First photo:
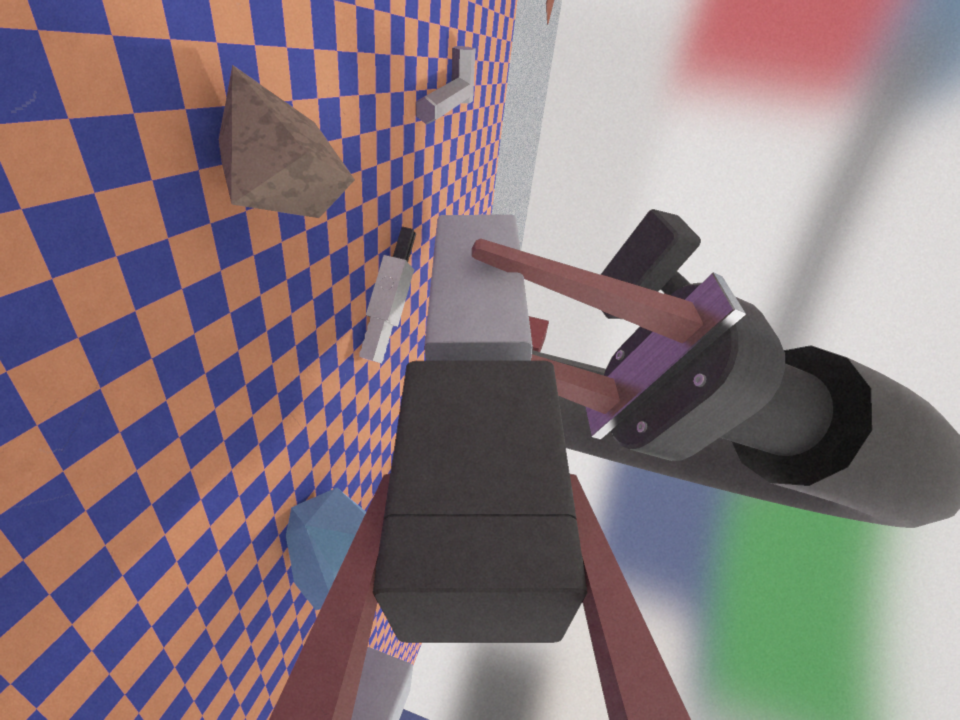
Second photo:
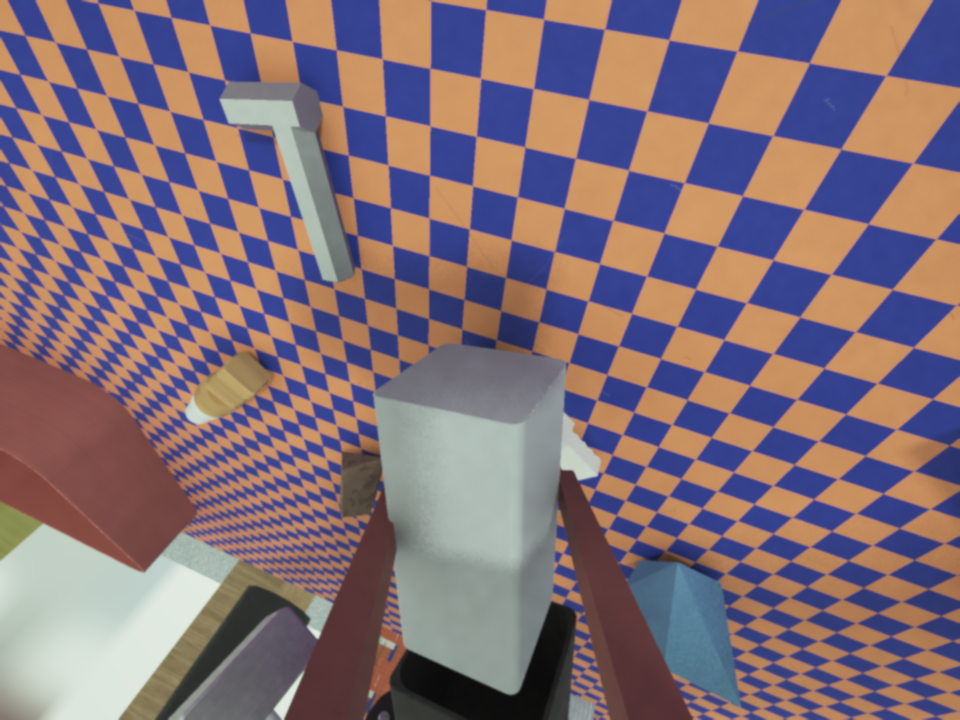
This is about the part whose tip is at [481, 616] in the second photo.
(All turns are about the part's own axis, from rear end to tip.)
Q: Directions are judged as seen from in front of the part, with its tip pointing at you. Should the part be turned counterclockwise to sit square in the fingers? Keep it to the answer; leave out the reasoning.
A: no
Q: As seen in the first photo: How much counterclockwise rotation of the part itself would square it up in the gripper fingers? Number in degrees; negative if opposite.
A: -24.9
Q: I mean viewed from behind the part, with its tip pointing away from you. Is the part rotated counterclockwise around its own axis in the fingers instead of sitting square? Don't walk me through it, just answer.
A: no
